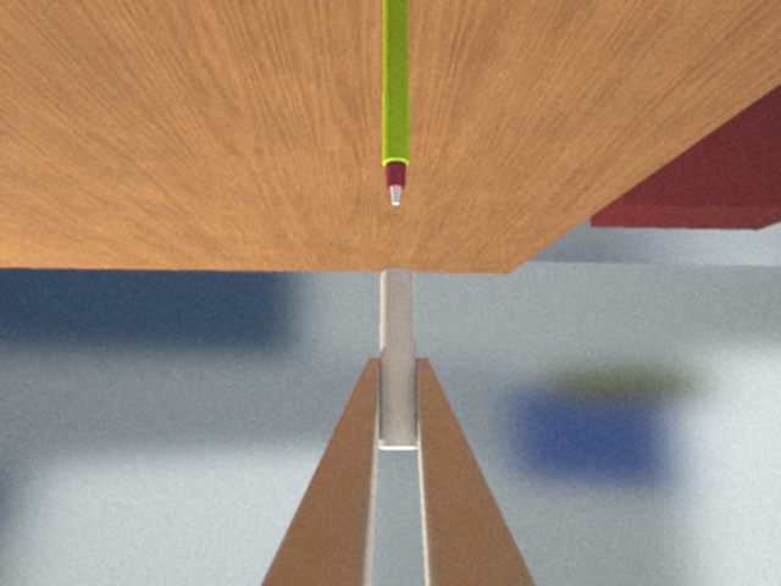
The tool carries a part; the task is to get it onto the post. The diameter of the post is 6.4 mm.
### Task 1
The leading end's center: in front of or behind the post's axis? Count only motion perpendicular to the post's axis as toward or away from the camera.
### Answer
In front

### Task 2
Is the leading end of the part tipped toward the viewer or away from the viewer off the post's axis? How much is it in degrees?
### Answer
12° away

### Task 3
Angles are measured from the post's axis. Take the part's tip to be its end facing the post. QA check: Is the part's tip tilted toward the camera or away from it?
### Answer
The tip is tilted 12° away from the camera.
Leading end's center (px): [398, 273]
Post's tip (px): [395, 203]
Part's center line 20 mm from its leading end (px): [398, 339]
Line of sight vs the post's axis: 71°
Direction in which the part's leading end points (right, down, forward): [0.00, -0.93, 0.36]
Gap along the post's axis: 22.1 mm
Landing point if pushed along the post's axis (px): [398, 201]
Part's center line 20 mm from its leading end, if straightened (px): [398, 342]
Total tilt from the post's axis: 12°
